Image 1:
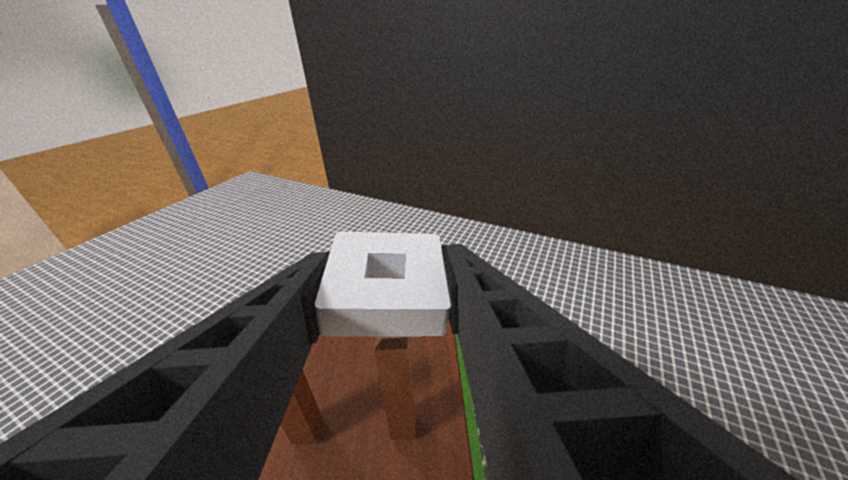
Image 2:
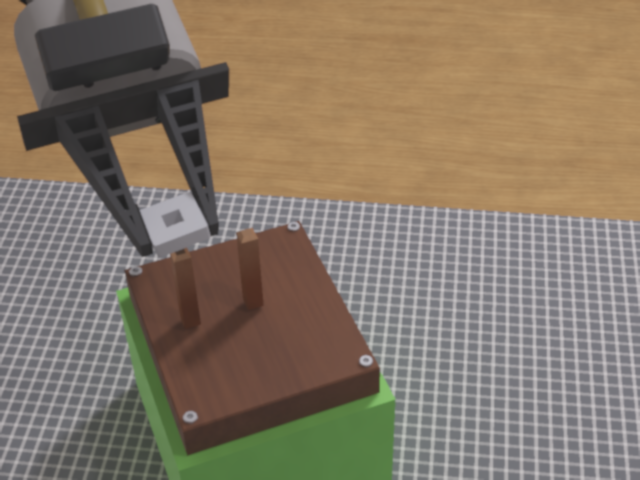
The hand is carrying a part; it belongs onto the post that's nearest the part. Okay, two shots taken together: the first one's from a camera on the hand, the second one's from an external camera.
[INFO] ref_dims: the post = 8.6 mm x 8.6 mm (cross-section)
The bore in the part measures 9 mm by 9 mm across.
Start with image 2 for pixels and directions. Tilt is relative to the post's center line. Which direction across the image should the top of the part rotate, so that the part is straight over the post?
Right
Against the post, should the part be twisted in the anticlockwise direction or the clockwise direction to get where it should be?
clockwise
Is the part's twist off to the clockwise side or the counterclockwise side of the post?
counterclockwise
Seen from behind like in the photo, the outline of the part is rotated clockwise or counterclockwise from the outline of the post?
counterclockwise
